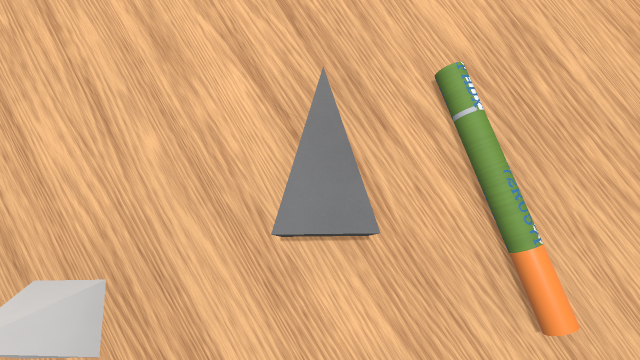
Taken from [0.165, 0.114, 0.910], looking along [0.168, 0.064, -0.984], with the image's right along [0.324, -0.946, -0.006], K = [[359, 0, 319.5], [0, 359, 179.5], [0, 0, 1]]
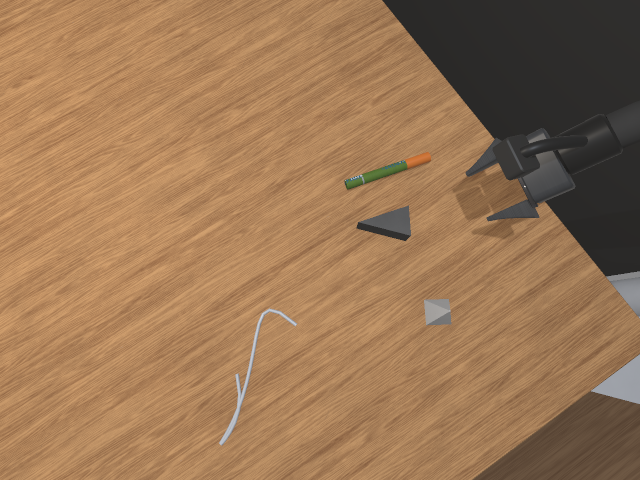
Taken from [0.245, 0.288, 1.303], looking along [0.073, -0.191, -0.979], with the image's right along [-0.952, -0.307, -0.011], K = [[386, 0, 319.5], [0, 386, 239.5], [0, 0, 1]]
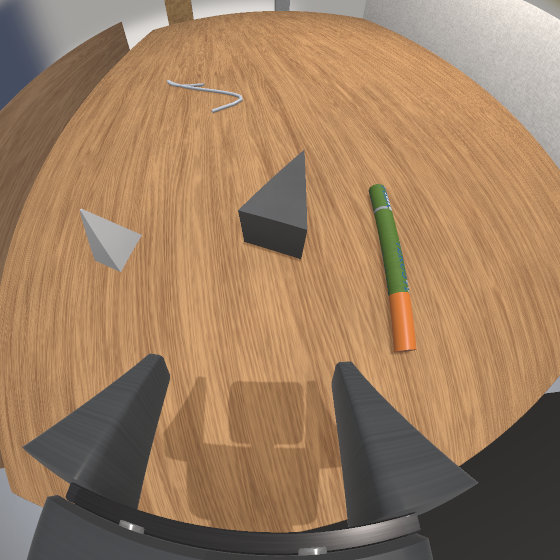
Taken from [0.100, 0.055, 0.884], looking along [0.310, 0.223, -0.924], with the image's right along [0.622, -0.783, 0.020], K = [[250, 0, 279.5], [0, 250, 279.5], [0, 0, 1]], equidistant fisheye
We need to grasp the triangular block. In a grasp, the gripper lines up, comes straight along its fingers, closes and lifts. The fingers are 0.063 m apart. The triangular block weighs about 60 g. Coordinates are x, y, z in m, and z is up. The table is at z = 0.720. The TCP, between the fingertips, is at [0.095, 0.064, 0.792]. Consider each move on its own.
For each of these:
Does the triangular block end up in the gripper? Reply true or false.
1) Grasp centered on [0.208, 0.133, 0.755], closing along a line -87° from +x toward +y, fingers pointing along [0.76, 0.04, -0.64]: false
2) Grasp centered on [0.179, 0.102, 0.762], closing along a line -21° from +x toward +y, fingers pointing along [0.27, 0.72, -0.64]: false
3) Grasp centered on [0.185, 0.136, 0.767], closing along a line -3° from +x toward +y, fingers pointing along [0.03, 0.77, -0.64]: false
